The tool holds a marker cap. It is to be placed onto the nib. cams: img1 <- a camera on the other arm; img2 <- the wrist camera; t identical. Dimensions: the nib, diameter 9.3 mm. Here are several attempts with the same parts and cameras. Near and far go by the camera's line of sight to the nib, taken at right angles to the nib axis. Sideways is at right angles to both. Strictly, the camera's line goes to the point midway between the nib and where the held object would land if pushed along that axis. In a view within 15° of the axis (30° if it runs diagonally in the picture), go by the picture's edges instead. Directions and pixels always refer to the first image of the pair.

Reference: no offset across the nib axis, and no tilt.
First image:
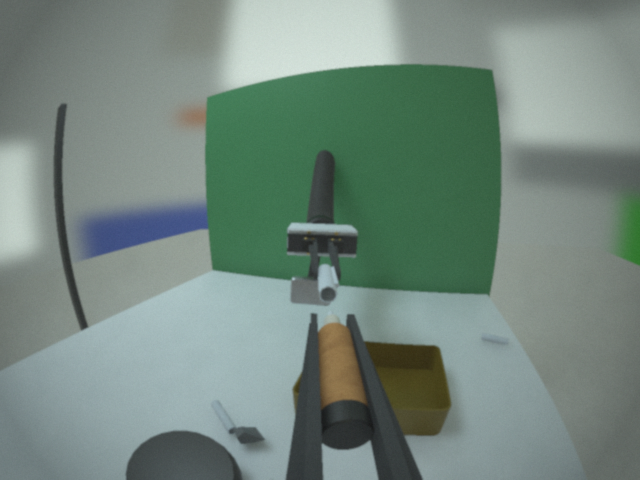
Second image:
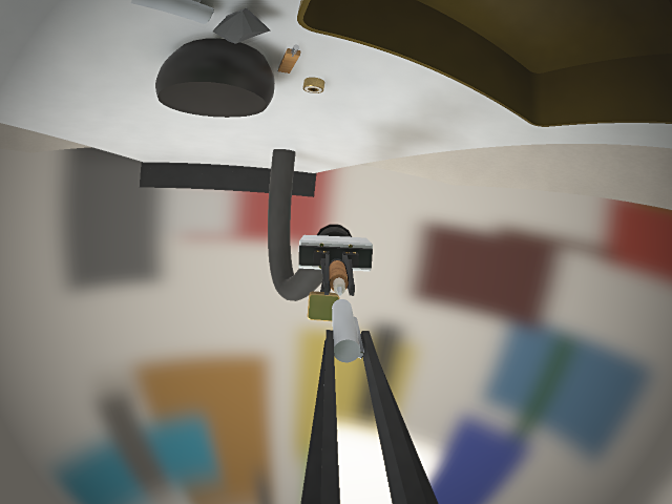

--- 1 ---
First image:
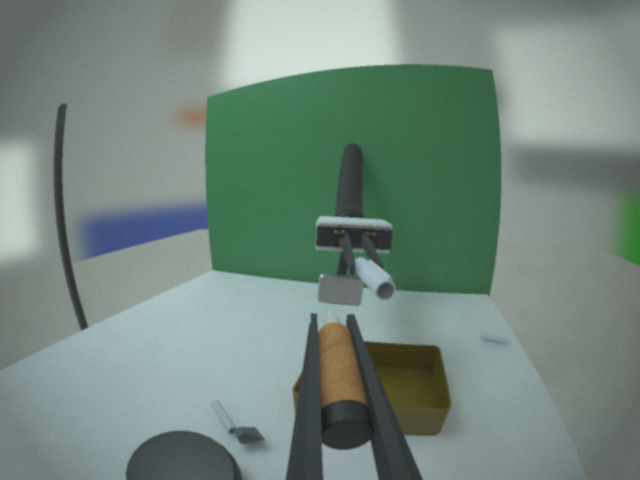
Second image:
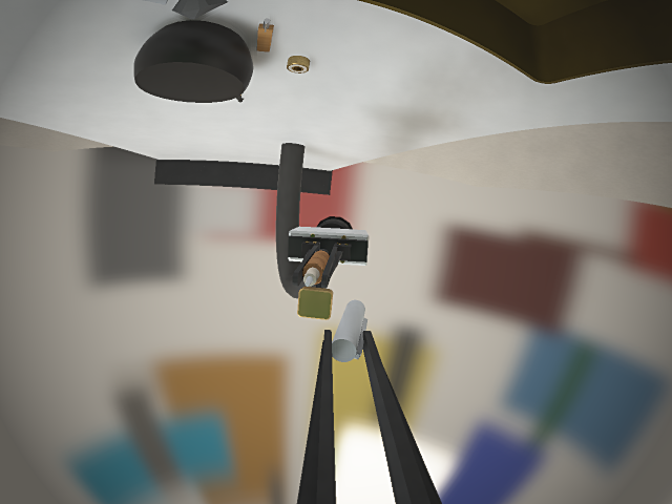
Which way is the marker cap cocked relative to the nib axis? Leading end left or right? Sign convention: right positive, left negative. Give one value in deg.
6
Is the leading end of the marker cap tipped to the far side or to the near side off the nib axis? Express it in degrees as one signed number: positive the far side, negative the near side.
3
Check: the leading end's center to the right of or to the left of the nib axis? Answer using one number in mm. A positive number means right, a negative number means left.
32.9
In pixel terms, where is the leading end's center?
(385, 290)
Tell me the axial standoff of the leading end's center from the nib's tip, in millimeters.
0.8

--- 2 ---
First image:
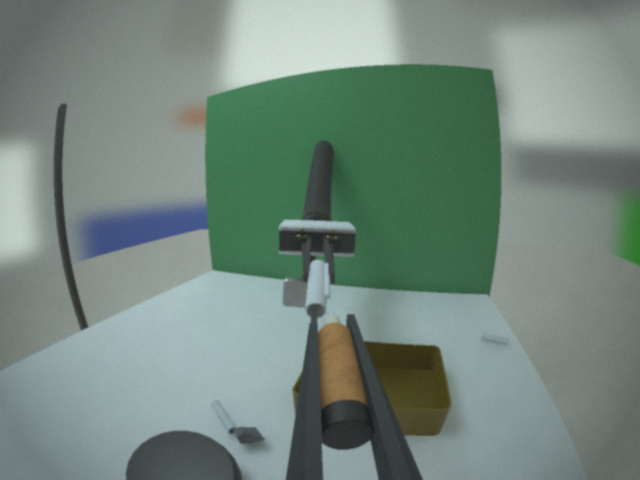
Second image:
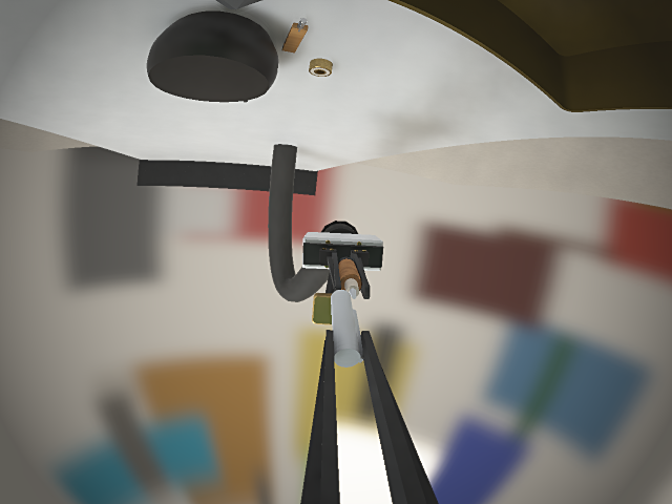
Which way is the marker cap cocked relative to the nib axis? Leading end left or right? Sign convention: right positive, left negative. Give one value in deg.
-3
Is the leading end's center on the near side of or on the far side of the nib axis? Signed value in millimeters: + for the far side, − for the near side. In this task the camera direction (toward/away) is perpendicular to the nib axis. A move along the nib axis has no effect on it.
-1.4
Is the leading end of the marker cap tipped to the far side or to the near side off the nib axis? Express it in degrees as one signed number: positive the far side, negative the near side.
12
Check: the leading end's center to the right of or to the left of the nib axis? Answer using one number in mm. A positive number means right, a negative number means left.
-8.1
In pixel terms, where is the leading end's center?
(315, 310)
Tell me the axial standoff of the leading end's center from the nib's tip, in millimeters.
1.3

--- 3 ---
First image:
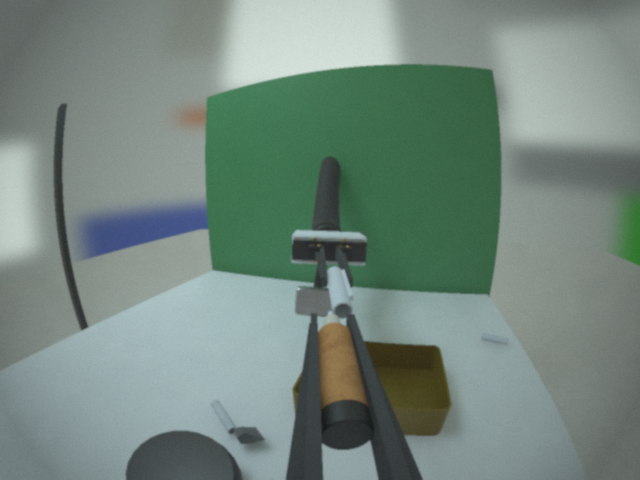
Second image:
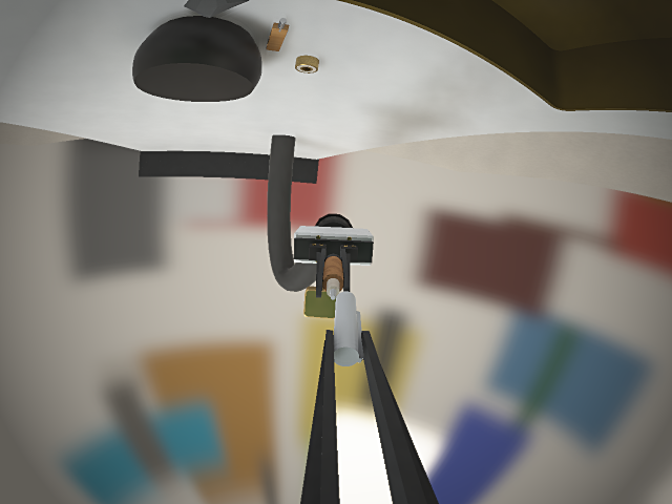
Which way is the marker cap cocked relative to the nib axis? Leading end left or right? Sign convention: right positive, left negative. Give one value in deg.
0
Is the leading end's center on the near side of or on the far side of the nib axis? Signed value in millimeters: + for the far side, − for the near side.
3.2
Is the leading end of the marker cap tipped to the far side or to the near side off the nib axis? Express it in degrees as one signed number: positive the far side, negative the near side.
7
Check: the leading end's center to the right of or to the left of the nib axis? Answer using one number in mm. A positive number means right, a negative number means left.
7.1
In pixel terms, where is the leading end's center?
(342, 311)
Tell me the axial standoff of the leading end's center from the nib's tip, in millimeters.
5.8

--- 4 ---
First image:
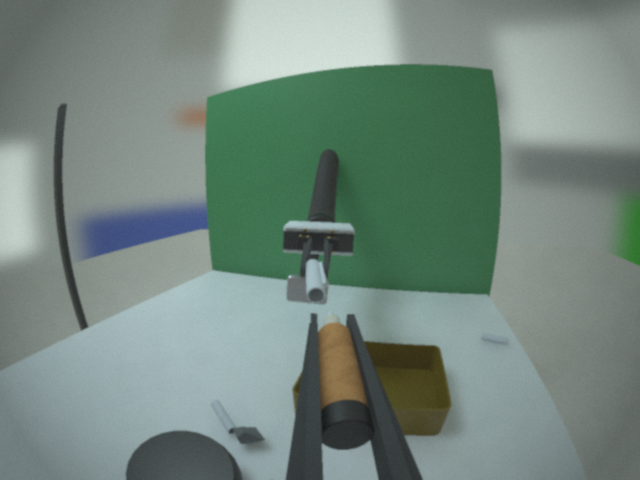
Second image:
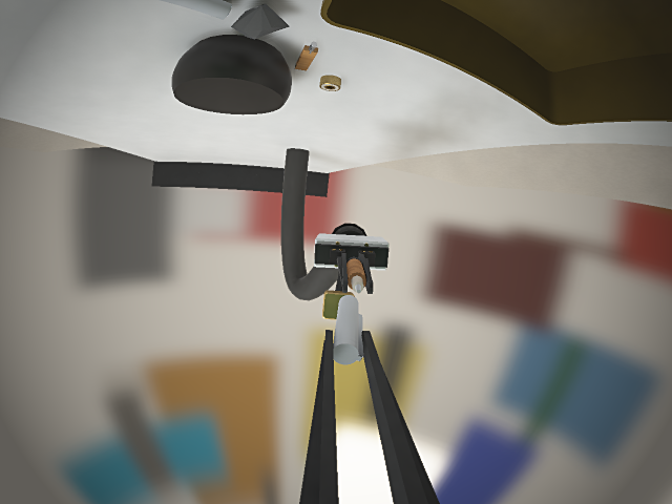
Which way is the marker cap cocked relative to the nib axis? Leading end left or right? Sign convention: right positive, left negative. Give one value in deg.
2
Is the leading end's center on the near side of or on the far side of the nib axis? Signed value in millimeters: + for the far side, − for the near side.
-0.6
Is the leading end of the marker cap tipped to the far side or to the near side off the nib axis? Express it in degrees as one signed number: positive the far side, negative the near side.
6
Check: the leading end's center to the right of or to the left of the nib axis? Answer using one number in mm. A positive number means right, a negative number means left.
-7.8
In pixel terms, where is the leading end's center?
(316, 295)
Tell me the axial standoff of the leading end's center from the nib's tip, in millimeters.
25.3
